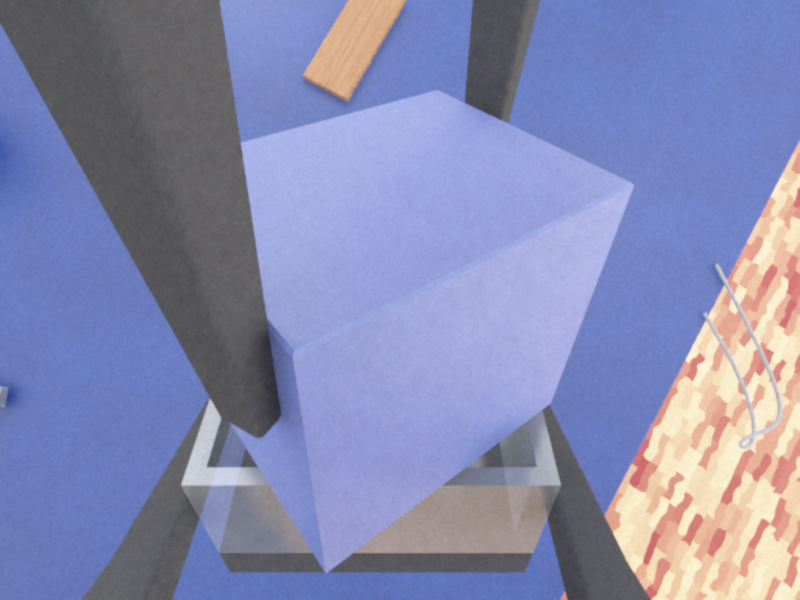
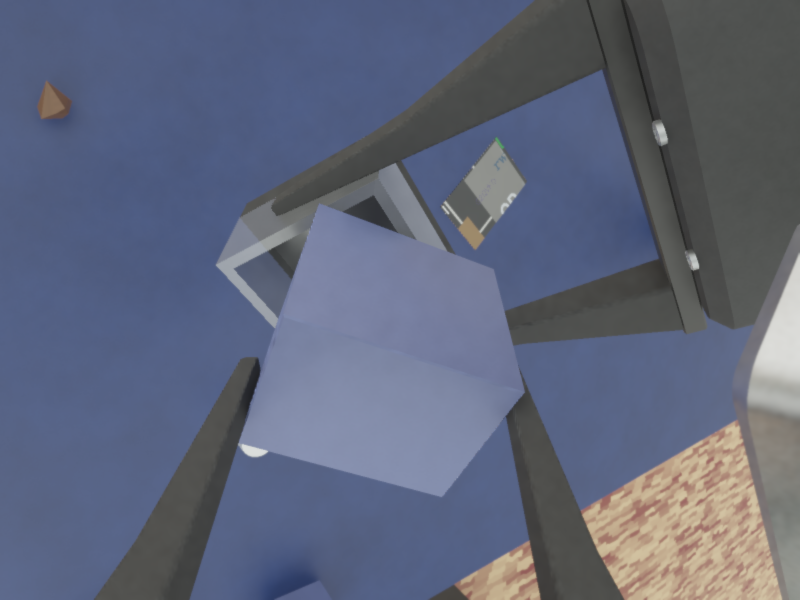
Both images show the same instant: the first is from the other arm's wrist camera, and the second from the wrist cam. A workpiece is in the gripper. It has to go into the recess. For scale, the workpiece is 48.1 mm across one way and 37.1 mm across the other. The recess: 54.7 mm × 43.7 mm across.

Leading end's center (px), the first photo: [384, 402]
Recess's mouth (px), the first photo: [376, 366]
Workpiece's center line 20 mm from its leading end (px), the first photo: [386, 323]
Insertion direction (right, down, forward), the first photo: [0.00, 0.74, 0.67]
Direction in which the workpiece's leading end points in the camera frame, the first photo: [-0.04, 0.74, 0.67]
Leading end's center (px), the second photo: [382, 292]
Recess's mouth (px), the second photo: [357, 307]
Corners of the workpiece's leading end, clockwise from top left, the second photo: [319, 202], [493, 268], [434, 364], [279, 314]
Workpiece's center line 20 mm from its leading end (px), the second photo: [379, 338]
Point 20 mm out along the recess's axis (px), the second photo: [352, 356]
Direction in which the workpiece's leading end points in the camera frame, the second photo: [0.01, -0.58, 0.82]
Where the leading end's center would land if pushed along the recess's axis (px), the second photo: [383, 289]
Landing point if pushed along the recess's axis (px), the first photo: [384, 406]
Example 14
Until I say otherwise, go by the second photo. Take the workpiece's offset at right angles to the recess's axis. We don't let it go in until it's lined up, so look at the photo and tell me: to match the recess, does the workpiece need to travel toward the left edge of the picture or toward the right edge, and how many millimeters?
Toward the left edge, 6.9 mm
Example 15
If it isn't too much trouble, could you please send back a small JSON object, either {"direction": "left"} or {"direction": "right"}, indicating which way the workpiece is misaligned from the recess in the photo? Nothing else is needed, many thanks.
{"direction": "right"}
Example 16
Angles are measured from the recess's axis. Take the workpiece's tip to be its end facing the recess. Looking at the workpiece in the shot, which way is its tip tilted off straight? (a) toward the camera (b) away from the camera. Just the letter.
b
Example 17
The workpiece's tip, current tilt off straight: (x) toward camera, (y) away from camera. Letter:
y
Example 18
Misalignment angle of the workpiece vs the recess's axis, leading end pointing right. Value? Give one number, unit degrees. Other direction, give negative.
1
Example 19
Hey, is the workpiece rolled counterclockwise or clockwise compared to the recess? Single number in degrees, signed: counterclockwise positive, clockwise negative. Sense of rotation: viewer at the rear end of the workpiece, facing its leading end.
38
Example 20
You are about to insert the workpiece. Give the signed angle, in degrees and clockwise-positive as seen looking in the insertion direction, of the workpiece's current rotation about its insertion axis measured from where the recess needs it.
-38°
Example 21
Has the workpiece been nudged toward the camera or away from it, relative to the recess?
Toward it
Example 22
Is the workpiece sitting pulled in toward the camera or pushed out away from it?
Pulled in toward the camera, 6.9 mm.
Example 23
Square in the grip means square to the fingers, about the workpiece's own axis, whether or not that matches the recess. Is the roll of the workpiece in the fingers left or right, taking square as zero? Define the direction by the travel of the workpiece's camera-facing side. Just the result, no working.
Right
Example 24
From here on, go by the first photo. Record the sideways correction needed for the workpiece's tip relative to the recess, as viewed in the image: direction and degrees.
Right, 2°
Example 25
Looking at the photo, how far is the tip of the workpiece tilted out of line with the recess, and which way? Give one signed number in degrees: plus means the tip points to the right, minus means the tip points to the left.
-2°
